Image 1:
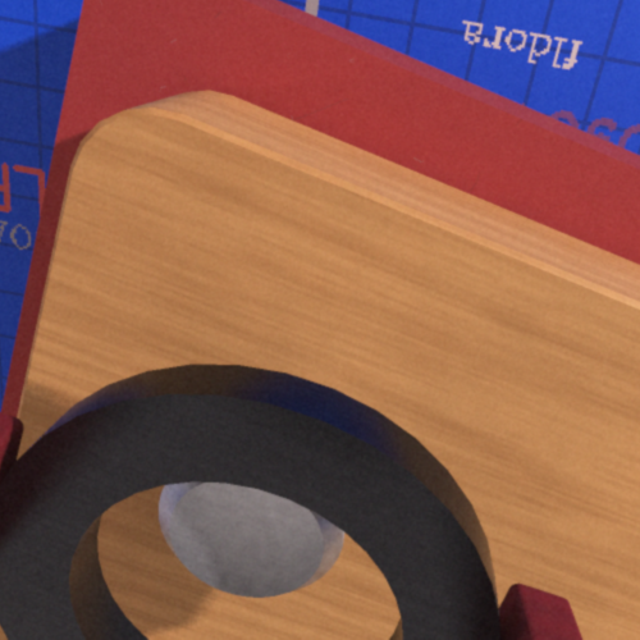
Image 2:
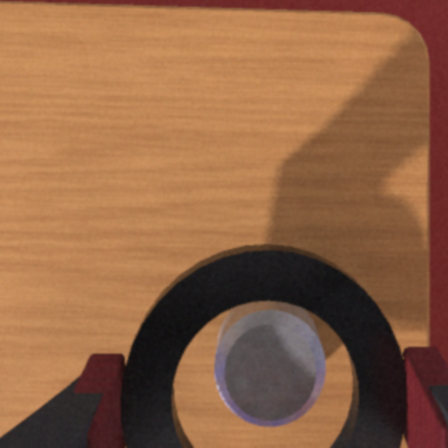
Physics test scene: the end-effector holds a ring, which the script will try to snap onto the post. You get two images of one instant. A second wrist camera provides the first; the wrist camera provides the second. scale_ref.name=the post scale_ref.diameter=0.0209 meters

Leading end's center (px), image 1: (248, 575)
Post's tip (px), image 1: (246, 540)
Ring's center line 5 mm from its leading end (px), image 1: (232, 620)
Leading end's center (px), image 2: (264, 384)
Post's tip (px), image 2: (270, 372)
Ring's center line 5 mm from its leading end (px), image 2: (266, 397)
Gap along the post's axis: 4 mm
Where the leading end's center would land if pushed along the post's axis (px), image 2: (263, 374)
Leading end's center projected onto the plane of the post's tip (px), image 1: (258, 541)
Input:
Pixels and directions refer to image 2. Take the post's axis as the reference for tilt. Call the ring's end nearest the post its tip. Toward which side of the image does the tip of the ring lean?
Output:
Left
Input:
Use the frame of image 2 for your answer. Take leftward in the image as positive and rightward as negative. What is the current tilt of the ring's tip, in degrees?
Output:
2.4°
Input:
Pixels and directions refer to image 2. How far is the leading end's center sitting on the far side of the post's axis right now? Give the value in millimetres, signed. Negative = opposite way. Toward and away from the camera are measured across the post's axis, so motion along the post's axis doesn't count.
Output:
0
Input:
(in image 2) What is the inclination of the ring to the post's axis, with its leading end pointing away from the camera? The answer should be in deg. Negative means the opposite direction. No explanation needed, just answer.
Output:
-0.6
